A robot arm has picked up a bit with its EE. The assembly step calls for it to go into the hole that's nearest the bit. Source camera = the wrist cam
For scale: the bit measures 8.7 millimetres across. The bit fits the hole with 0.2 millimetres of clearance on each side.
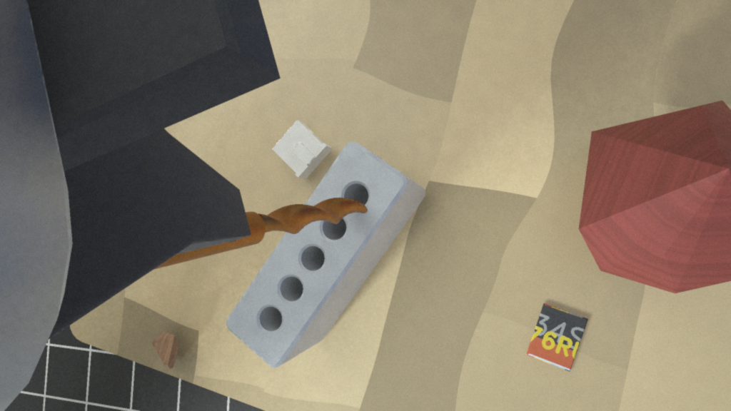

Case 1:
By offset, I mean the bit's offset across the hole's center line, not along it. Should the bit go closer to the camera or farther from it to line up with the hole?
Farther
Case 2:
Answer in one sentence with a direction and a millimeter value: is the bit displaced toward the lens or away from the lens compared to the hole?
It is displaced 2.4 mm toward the lens.
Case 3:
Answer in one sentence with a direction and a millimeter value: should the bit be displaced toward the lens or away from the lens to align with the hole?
It should be displaced 2.4 mm away from the lens.
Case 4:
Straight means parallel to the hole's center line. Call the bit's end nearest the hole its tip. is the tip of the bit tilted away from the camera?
no
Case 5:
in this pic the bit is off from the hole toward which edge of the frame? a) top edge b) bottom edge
b
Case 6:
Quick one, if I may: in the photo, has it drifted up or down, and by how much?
Down, 3.4 mm
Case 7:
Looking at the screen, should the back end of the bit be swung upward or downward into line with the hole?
upward
